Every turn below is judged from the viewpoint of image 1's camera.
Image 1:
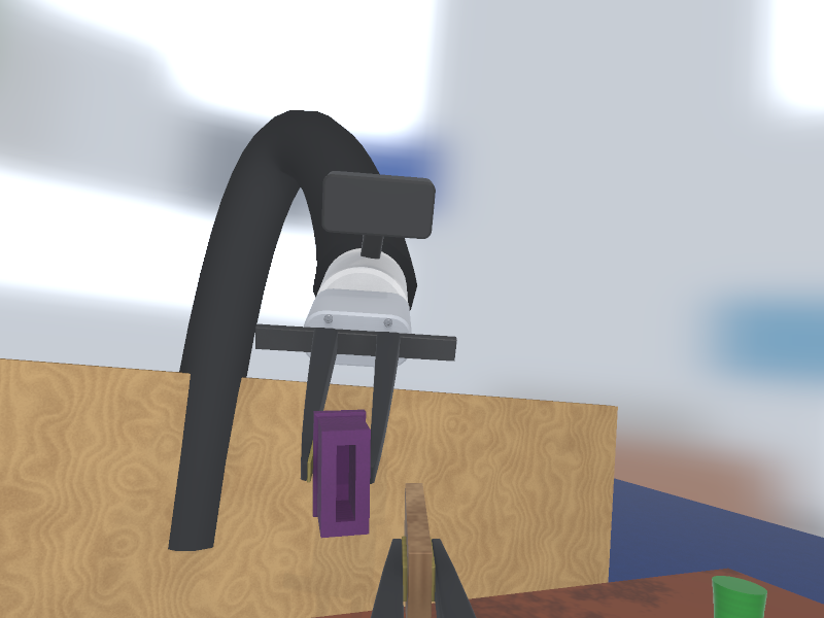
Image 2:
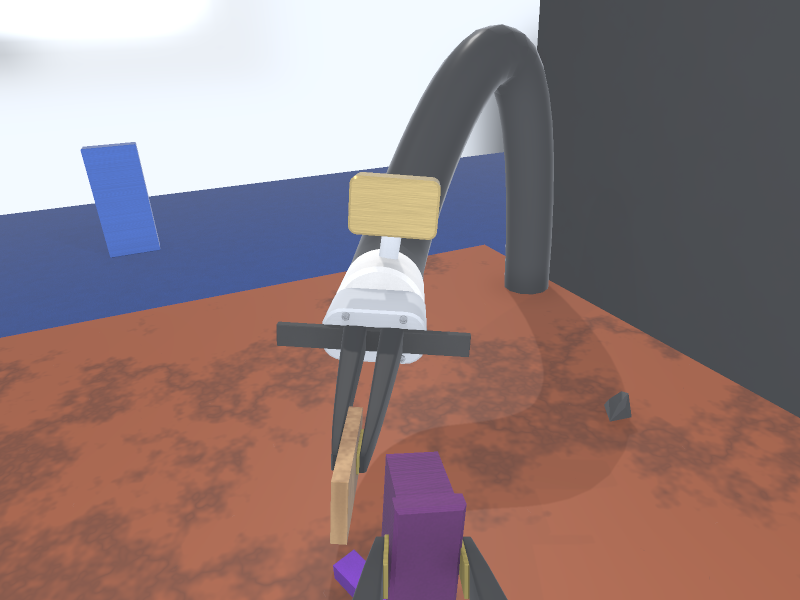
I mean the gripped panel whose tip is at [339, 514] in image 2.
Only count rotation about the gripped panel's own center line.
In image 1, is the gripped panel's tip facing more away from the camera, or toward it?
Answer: away
